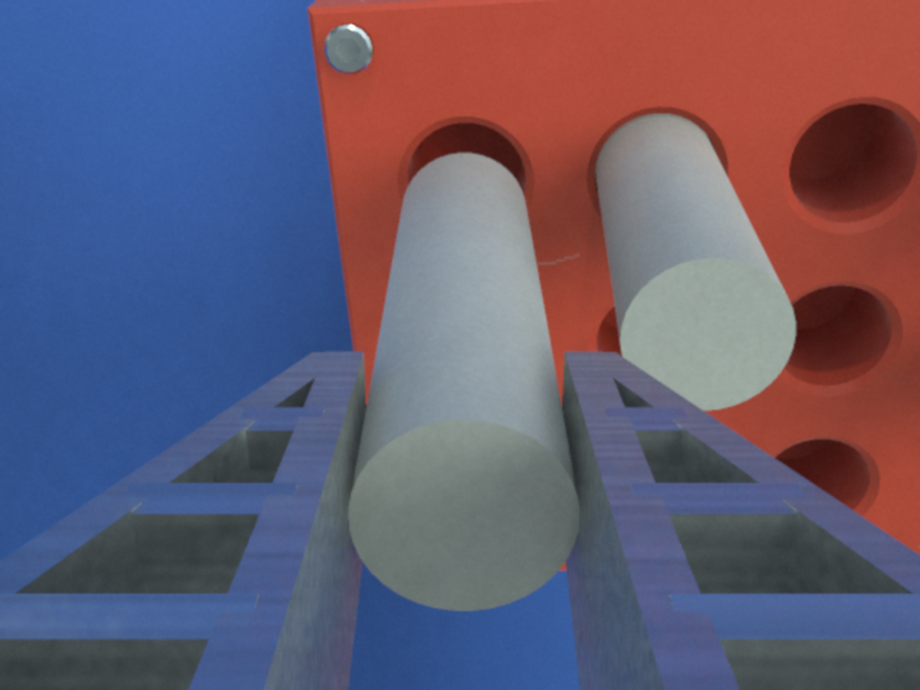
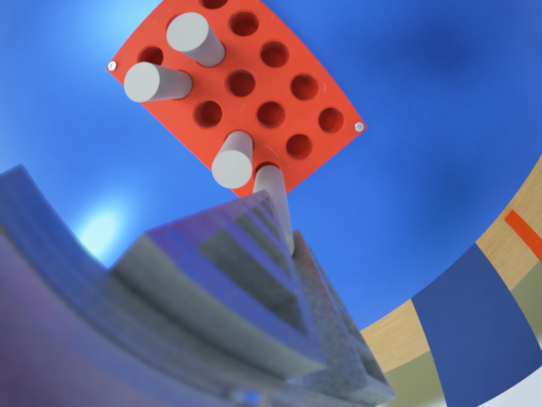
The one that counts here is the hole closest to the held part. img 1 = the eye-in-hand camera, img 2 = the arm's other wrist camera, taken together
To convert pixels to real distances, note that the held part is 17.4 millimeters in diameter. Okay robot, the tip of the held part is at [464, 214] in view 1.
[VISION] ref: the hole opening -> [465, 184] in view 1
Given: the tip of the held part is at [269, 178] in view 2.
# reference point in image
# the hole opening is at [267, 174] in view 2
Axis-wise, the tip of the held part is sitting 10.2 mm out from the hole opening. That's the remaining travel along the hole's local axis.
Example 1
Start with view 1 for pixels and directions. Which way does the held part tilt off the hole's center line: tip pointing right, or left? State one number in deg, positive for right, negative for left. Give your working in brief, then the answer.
Tip at [464, 214]
50 mm back along its center line: [464, 382]
If it were straight, that would be at [428, 399]
The difference has a component of 31.8 px right
At about 10.5 px/mm, that's 31.8 / 10.5 = 3.0 mm
Its back end leans asin(3.0 / 50) = 3° that way, so its tip points left
=> -3
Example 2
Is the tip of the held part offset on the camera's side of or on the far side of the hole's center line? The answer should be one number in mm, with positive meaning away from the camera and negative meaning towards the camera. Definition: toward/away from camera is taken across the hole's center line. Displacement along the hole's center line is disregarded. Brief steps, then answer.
View 1: tip at [464, 214], hole at [465, 184]
View 2: tip at [269, 178], hole at [267, 174]
Let g be the gap along the axis, d the offset away from view 1's camera, and s the offset to the right in view 1
s ≈ 0.6 mm
In view 1 it looks 4.1 mm out along the axis: 0.33 g + 0.94 d - 0.01 s = 4.1
In view 2 it looks 2.7 mm out along the axis: 0.34 g - 0.28 d - 0.9 s = 2.7
Solving: g = 10.2 mm, d = 0.8 mm
=> 0.8
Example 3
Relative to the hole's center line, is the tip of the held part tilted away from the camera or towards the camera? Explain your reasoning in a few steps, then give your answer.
If it were straight, the held part would be seen about 21° from end-on
It's seen about 18° from end-on
Its back end leans 21 - 18 = 3° towards the camera, so its tip points away from the camera
=> away
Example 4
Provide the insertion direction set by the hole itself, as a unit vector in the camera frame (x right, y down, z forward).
[0.07, -0.47, 0.88]
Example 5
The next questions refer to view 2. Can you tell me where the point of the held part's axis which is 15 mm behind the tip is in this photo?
[269, 187]
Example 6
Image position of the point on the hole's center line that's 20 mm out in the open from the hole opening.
[270, 186]
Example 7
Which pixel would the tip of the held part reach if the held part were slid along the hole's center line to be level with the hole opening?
[268, 173]
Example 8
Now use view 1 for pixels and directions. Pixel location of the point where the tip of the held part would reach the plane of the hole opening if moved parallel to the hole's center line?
[468, 189]
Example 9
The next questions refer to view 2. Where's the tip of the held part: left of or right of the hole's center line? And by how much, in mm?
0.6 mm right
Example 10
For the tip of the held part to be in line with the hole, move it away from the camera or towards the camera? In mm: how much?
0.8 mm away
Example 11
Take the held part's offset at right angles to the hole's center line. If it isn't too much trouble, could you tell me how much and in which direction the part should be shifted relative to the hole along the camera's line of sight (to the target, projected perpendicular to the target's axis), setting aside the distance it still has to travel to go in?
0.8 mm away from the camera
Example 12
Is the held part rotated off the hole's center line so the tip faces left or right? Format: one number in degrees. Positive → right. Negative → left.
4
